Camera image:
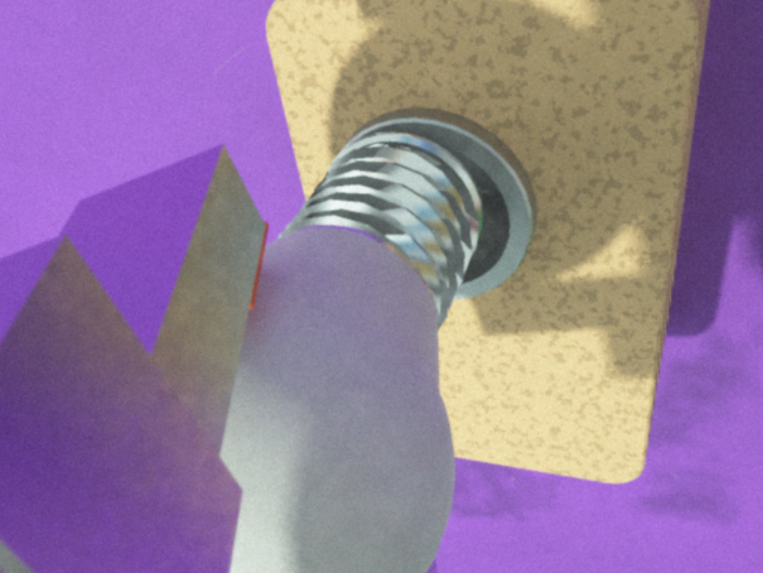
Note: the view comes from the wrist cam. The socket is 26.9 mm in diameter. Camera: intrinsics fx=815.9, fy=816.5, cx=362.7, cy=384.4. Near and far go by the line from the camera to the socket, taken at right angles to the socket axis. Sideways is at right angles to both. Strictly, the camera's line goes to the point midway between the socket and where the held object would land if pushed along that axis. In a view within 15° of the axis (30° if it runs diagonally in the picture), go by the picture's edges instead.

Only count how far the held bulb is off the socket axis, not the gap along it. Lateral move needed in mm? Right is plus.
3.8 mm

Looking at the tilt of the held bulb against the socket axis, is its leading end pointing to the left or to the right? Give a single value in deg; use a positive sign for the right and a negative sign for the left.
1

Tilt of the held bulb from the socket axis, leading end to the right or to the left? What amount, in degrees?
1° right

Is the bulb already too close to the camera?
Yes

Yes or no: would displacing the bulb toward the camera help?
No
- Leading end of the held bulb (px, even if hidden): (405, 204)
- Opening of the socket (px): (425, 218)
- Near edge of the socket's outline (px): (461, 153)
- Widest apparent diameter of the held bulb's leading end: 152 px
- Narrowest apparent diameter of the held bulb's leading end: 123 px
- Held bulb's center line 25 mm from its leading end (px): (348, 304)
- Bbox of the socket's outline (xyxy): [346, 141, 509, 286]
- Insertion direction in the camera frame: [0.34, -0.70, 0.63]
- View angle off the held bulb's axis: 38°
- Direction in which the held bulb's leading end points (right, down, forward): [0.35, -0.68, 0.64]
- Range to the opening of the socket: 13.2 cm
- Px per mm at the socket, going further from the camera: 5.1
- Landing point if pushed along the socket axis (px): (408, 200)
